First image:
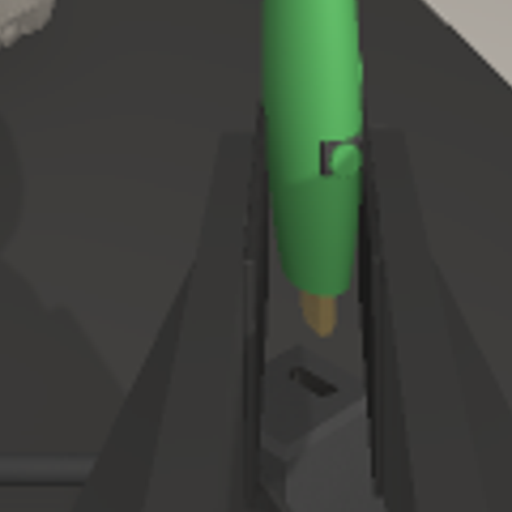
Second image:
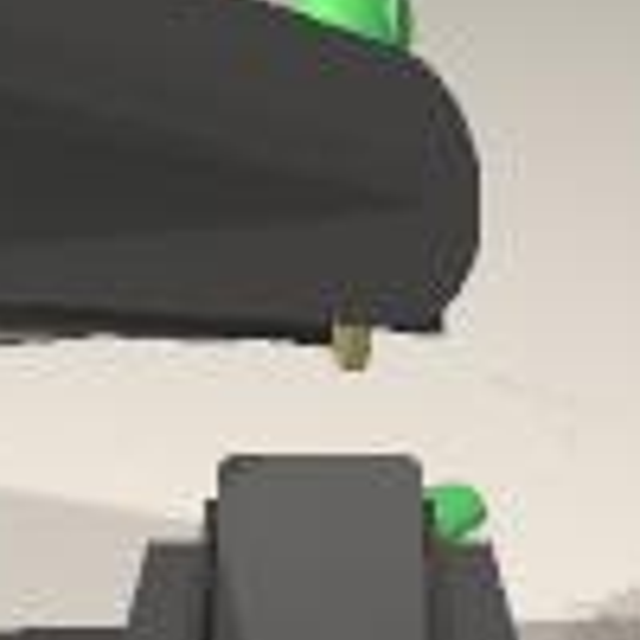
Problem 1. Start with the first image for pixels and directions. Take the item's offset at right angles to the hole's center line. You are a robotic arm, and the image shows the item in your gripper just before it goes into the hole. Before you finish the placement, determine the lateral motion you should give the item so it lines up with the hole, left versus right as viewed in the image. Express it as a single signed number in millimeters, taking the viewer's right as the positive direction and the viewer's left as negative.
-0.8 mm

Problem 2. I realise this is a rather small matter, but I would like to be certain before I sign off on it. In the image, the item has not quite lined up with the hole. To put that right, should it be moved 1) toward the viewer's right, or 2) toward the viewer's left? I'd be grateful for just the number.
2

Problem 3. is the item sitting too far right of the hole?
yes
